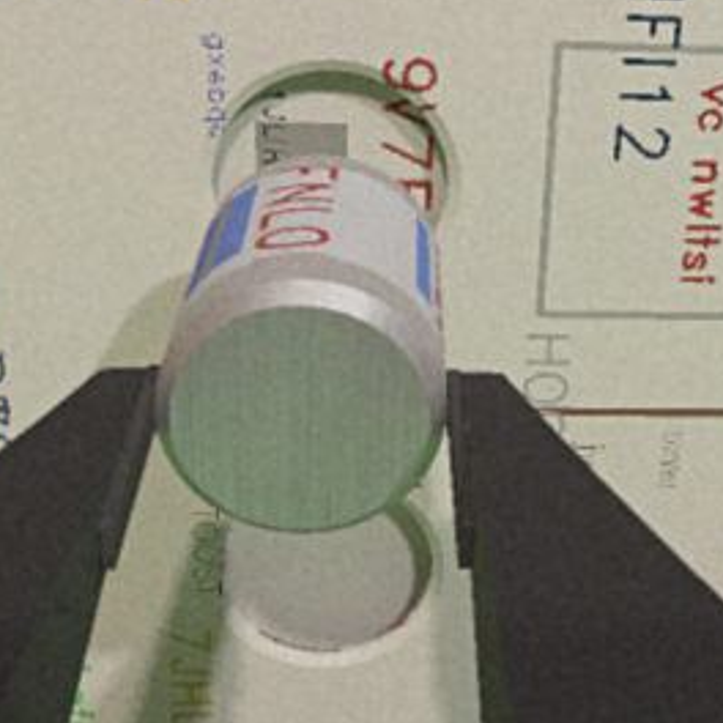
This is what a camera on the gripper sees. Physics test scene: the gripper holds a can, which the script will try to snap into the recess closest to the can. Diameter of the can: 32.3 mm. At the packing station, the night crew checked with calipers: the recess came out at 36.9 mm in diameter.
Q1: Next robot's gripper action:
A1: It's lined up and straight, so guide it straight in.
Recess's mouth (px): (331, 185)
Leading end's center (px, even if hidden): (322, 260)
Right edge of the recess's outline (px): (447, 197)
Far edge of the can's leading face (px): (313, 350)
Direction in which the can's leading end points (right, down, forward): [-0.09, -0.38, 0.92]
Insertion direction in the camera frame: [-0.10, -0.38, 0.92]
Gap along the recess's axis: 29.1 mm
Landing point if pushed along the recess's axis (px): (330, 185)
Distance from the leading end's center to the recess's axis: 0.2 mm
